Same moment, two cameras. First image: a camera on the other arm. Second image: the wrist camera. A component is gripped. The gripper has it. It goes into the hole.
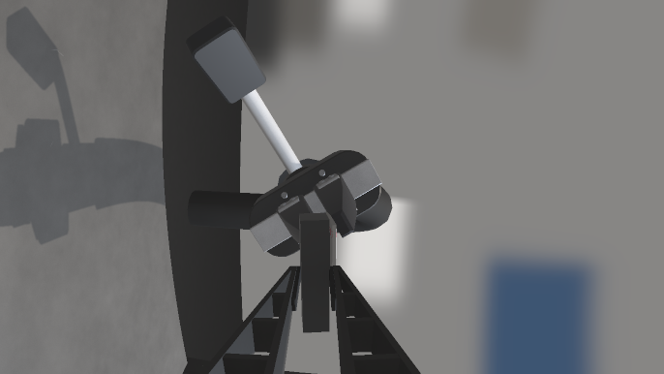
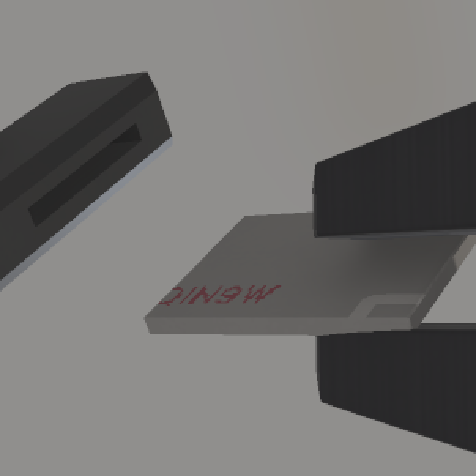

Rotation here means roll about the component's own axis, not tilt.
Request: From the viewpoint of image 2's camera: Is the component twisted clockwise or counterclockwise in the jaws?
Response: Counterclockwise
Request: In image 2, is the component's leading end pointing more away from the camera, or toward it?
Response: Away
